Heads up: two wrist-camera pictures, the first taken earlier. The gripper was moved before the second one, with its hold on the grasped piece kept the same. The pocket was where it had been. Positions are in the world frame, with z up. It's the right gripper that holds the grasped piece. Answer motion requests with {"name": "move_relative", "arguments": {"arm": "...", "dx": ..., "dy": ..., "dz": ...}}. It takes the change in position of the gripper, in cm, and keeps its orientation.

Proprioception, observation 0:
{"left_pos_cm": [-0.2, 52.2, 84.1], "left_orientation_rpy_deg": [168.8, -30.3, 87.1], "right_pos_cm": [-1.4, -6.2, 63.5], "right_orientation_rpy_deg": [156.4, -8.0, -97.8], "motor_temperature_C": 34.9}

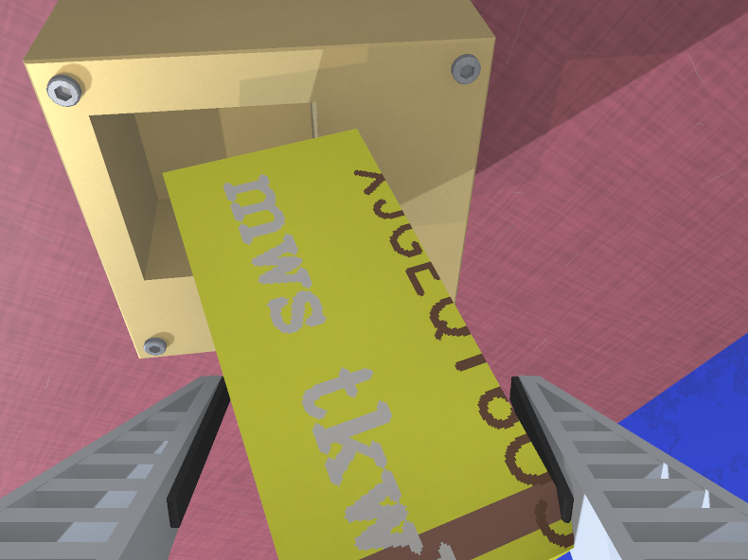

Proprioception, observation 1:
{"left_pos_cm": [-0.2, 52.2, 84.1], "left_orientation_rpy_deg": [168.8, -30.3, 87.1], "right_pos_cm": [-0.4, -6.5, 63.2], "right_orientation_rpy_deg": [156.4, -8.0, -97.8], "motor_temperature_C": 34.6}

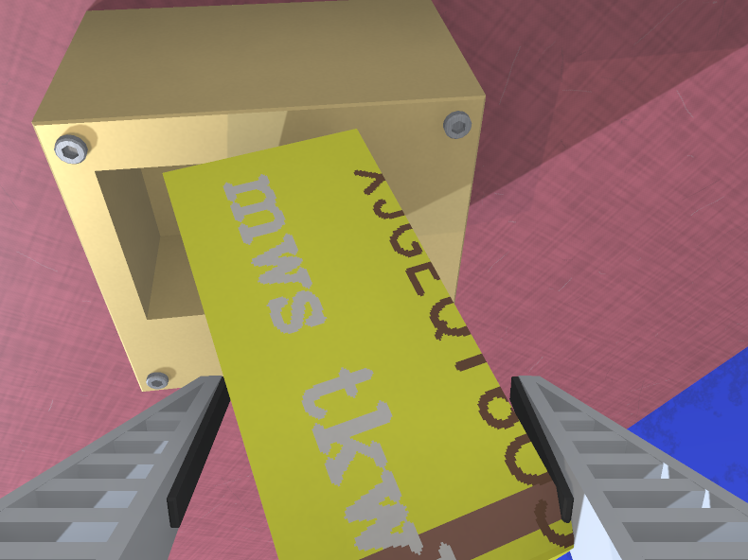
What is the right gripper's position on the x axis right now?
-0.4
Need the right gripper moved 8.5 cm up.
{"name": "move_relative", "arguments": {"arm": "right", "dx": 0.0, "dy": 0.0, "dz": 8.5}}
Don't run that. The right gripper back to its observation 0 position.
{"name": "move_relative", "arguments": {"arm": "right", "dx": -1.0, "dy": 0.3, "dz": 0.3}}
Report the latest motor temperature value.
34.6 C
